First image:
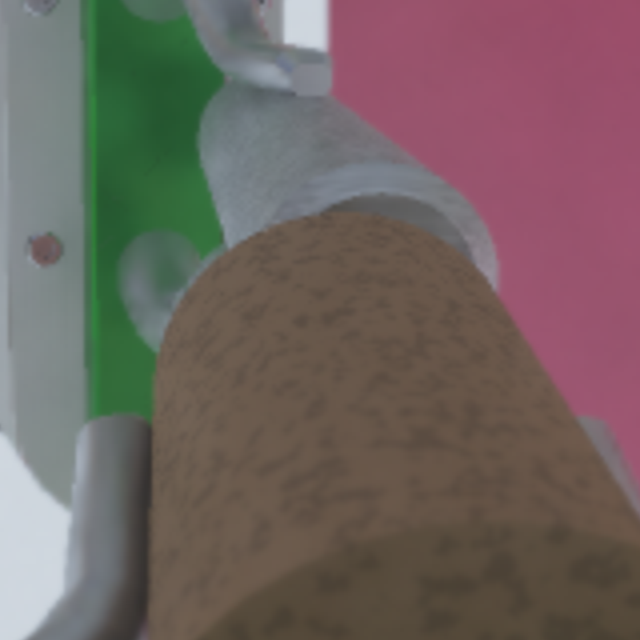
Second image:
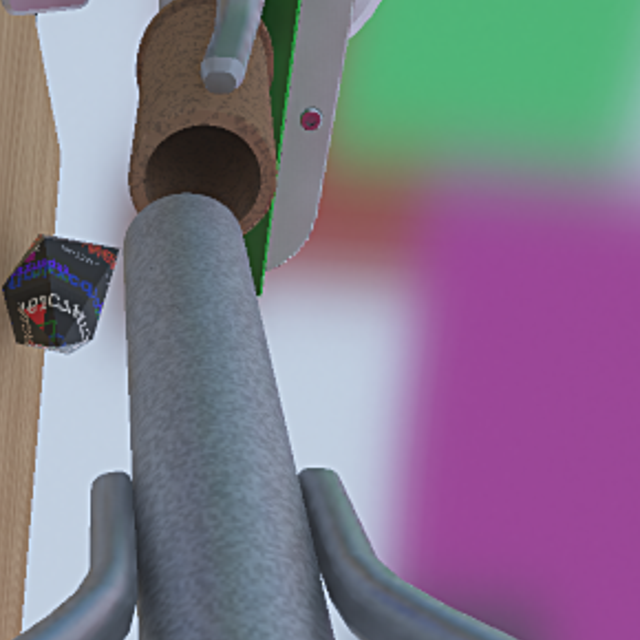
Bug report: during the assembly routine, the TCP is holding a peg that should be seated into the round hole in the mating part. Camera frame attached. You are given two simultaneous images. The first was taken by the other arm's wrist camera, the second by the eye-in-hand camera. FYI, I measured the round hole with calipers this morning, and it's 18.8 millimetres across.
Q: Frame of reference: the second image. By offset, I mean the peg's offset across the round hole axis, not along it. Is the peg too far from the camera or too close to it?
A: Too far from the camera, by 3.9 mm.
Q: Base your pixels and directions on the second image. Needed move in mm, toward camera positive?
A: 3.9 mm
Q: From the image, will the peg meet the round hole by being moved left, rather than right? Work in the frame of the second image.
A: No
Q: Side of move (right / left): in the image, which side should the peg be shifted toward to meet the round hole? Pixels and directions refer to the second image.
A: Right
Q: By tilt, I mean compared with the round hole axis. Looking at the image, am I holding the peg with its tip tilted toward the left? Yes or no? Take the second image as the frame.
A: Yes
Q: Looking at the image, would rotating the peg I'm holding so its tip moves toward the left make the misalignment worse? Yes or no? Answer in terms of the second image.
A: Yes
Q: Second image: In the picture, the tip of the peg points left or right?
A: left
